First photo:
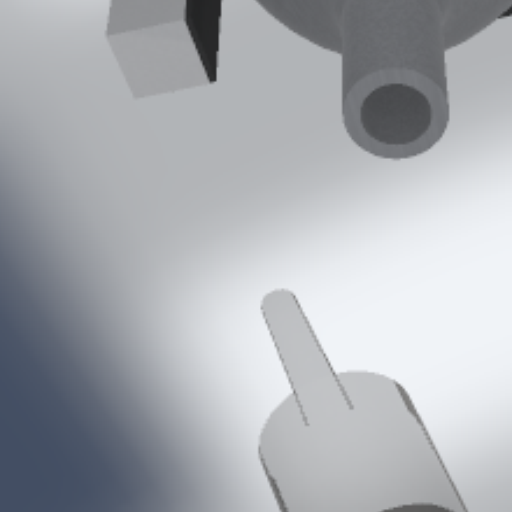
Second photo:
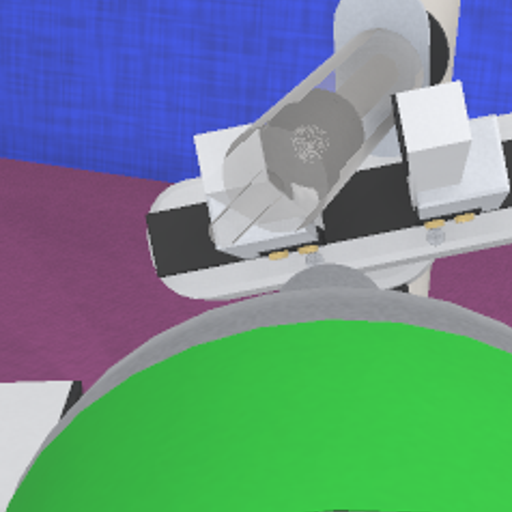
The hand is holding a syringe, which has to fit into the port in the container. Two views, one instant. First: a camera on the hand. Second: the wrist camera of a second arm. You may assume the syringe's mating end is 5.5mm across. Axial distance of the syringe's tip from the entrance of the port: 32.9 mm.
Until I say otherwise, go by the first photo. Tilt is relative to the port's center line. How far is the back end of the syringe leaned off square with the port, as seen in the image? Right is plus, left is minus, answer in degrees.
18°
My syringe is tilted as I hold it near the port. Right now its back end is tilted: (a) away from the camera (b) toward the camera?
b
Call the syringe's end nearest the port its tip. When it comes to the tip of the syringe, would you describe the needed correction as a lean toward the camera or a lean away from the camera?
Toward
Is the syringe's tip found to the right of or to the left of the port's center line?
Left
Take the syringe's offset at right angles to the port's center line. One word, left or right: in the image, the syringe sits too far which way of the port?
left
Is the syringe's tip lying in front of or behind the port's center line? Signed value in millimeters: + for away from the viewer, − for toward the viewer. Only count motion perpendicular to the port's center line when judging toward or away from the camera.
2.4
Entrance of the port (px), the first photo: (396, 115)
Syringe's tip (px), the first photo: (278, 304)
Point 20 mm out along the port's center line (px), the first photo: (401, 216)
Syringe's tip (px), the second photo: (222, 233)
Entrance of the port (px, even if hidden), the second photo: (329, 317)
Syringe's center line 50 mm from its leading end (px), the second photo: (325, 129)
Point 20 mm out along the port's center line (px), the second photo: (327, 254)
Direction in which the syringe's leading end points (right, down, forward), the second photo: [-0.27, 0.48, -0.84]
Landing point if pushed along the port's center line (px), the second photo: (206, 332)
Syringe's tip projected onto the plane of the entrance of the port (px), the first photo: (282, 128)
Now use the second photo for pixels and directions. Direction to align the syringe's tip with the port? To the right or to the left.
Right
